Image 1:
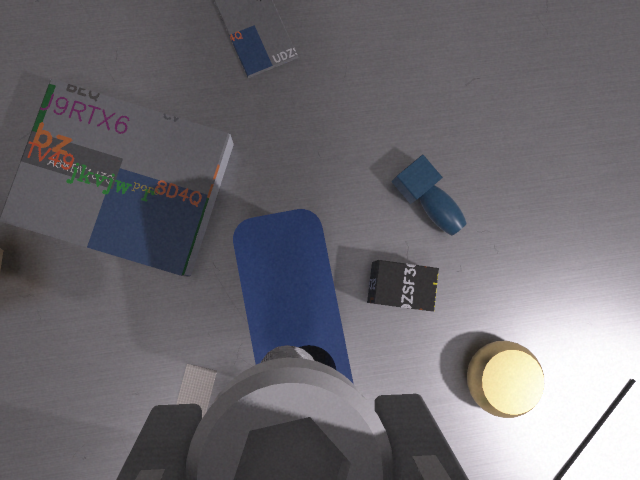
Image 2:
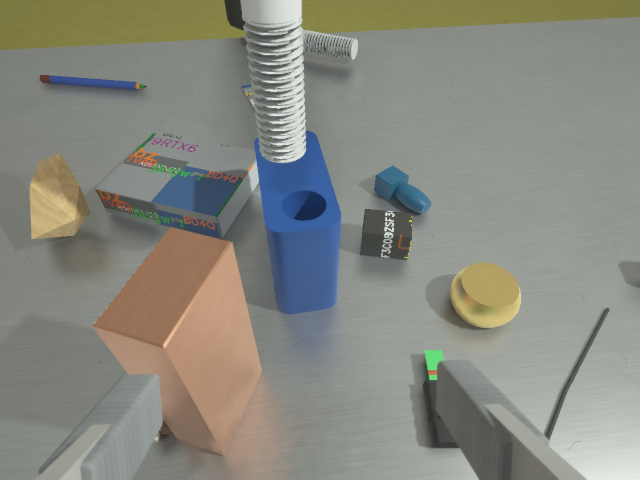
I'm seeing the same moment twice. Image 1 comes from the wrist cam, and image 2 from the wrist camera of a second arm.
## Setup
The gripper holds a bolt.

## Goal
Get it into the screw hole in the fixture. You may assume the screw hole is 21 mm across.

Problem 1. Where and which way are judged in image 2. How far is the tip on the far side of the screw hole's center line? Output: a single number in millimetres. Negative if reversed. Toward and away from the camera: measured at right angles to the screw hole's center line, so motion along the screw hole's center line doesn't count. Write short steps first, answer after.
Tip at (283, 150), screw hole at (304, 205)
Gap along the axis ≈ 28.1 mm
Pushed straight in, it lands at (287, 200)
Its miss has a component of 5.8 px further from the camera
Scale that way ≈ 1.43 px/mm
Offset = 5.8 / 1.43 = 4.1 mm
Answer: 4.1
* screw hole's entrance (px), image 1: (309, 373)
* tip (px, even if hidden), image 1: (287, 375)
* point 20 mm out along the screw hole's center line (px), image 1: (311, 381)
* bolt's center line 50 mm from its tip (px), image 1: (288, 404)
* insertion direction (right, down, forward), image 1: [-0.06, 0.10, 0.99]
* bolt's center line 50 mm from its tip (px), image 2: (273, 24)
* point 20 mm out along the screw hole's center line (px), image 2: (302, 170)
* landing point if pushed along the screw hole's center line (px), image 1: (287, 364)

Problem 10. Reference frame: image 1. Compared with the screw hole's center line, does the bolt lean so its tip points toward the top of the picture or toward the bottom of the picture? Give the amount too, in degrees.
0°
